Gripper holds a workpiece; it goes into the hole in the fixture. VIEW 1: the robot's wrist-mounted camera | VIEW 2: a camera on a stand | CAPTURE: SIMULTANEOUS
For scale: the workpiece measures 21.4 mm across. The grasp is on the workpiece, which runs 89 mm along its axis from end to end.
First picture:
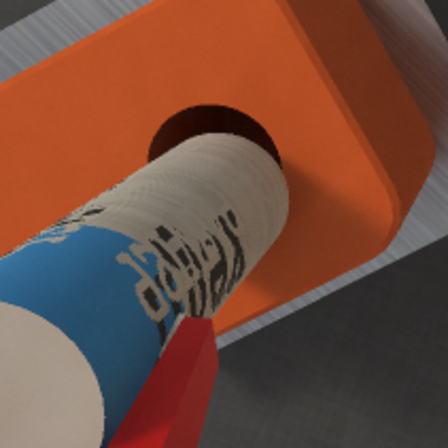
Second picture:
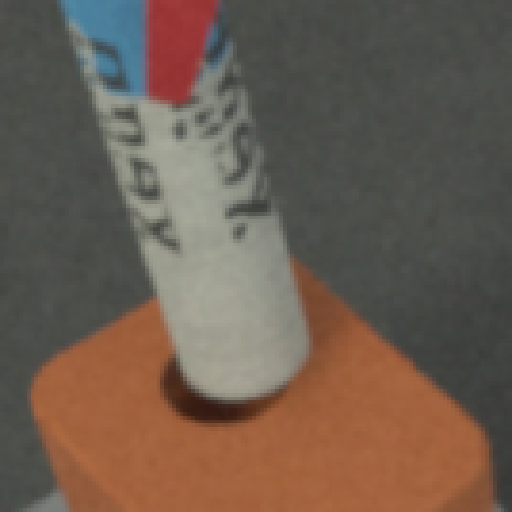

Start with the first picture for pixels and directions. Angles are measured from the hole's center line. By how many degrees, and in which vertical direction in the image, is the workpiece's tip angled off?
3° down
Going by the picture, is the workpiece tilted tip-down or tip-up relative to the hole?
tip-down
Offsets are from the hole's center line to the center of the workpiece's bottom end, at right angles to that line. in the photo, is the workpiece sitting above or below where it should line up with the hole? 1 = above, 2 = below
2
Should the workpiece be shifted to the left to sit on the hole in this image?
Yes
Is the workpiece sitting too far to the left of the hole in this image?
No
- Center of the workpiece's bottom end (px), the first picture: (220, 199)
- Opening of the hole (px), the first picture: (214, 170)
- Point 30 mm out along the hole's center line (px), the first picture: (148, 223)
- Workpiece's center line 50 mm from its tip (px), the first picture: (119, 289)
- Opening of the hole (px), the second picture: (226, 376)
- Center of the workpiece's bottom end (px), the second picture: (245, 351)
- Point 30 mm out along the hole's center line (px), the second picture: (196, 247)
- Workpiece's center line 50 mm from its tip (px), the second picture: (175, 113)
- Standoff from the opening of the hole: 3.3 mm
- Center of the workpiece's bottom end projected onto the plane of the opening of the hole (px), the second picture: (248, 364)
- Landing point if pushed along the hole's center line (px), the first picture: (226, 193)
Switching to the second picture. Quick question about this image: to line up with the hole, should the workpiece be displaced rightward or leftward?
It should be displaced leftward.
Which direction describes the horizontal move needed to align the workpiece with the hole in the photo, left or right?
Left
